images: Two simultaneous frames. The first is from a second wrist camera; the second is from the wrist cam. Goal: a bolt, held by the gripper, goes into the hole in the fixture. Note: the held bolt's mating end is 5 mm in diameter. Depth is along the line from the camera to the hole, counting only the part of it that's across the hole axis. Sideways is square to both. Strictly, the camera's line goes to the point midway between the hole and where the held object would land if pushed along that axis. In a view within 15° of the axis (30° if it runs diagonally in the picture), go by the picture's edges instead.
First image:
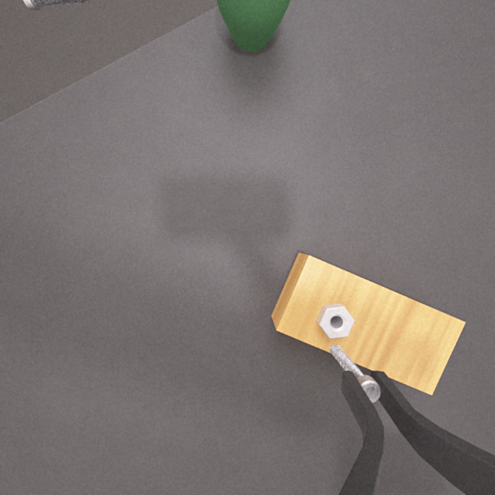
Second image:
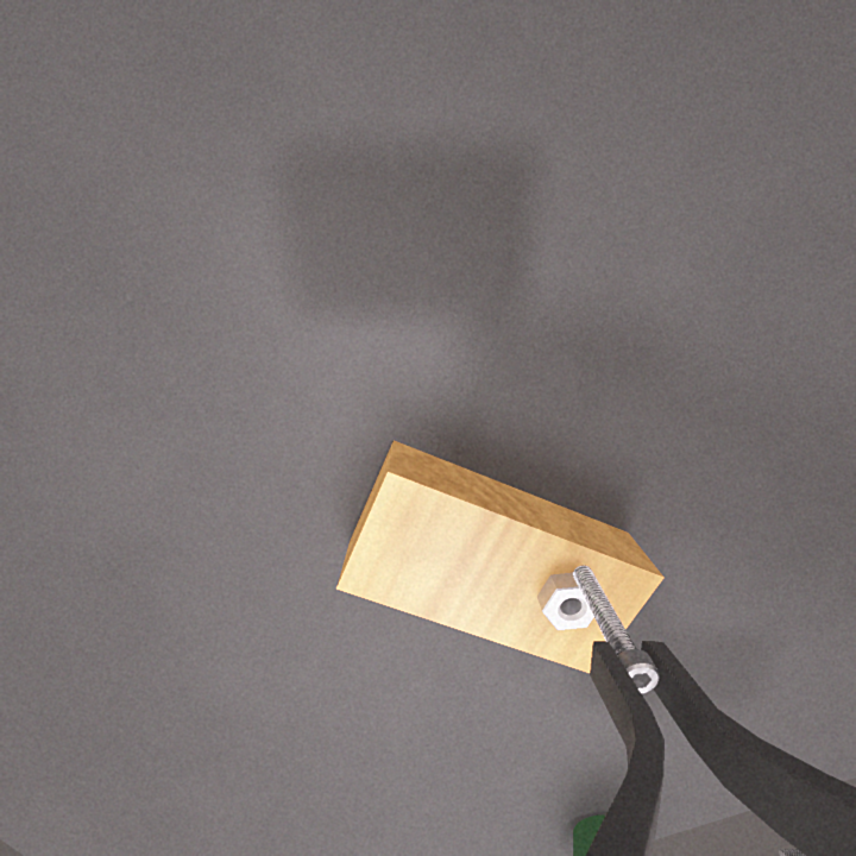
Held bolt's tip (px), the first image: [335, 349]
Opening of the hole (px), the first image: [337, 323]
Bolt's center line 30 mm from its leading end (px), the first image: [367, 389]
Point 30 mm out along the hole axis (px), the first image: [371, 353]
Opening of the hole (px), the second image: [572, 609]
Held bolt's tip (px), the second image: [582, 572]
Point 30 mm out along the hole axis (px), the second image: [620, 716]
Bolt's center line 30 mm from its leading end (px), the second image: [636, 672]
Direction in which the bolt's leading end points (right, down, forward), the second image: [-0.01, -0.33, 0.94]
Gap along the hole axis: 0.2 mm
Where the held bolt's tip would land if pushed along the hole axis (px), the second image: [581, 572]
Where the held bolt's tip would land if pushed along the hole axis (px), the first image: [334, 349]

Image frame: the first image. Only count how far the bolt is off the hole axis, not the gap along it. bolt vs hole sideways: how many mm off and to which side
1.1 mm, left

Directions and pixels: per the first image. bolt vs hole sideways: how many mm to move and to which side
1.1 mm, right

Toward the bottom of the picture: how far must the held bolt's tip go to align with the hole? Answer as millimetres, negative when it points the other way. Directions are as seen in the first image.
-12.3

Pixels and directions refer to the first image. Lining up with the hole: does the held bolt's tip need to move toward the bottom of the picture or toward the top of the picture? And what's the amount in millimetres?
Up, 12.3 mm

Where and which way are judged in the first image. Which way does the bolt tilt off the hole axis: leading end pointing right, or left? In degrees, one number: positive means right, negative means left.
0
